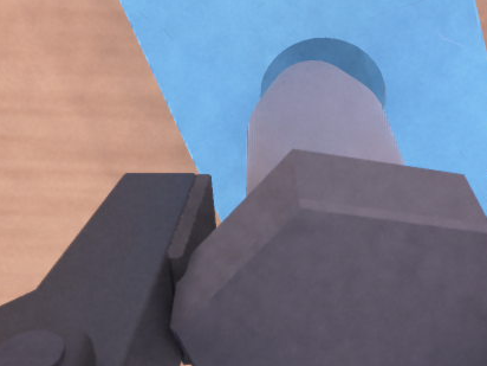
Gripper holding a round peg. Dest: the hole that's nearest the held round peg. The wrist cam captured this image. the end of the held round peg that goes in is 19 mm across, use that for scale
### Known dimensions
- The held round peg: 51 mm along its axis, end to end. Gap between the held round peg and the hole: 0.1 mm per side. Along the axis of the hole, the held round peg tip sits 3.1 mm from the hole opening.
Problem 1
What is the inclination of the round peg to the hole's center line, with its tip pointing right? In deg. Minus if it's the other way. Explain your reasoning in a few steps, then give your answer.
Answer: Tip at [311, 102]
50 mm back along its center line: [355, 338]
If it were straight, that would be at [312, 340]
The difference has a component of 42.9 px right
At about 11.58 px/mm, that's 42.9 / 11.58 = 3.7 mm
Its back end leans asin(3.7 / 50) = 4° that way, so its tip points left
So: -4
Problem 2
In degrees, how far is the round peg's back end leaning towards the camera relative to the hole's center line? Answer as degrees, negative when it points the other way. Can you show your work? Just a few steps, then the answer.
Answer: Tip at [311, 102]
50 mm back along its center line: [355, 338]
If it were straight, that would be at [312, 340]
The difference has a component of 0.2 px farther from the camera
At about 8.87 px/mm, that's 0.2 / 8.87 = 0.0 mm
Its back end leans asin(0.0 / 50) = 0° that way
So: 0
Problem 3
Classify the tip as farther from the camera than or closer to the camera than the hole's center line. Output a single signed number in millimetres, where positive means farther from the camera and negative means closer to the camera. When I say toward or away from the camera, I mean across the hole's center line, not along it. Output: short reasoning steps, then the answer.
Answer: Tip at [311, 102], hole at [323, 97]
Gap along the axis ≈ 3.1 mm
Pushed straight in, it lands at [311, 93]
Its miss has a component of 4.5 px closer to the camera
Scale that way ≈ 6.02 px/mm
Offset = 4.5 / 6.02 = 0.7 mm
So: -0.7
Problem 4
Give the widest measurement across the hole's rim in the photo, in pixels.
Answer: 126 px
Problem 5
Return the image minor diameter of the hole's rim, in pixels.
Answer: 115 px
